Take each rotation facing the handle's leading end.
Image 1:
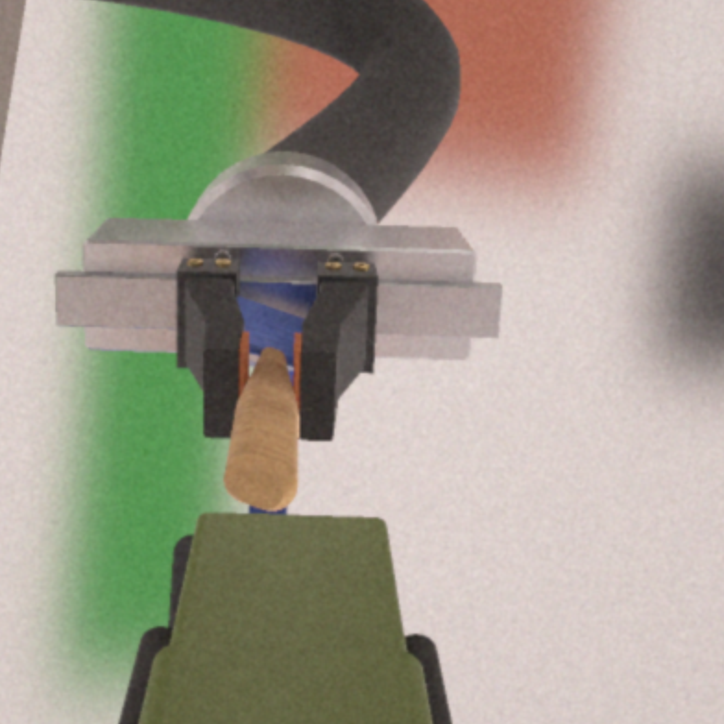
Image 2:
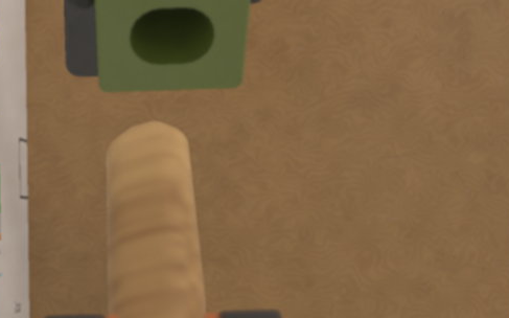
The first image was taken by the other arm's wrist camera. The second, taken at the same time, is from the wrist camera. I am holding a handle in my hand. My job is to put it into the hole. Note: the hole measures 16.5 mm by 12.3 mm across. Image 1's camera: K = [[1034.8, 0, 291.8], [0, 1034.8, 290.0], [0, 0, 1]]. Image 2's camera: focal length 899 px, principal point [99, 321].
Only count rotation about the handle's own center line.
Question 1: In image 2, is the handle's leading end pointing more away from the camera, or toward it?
away
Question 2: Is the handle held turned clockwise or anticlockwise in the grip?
clockwise
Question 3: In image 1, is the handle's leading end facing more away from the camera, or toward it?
toward
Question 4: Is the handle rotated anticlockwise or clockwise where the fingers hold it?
clockwise
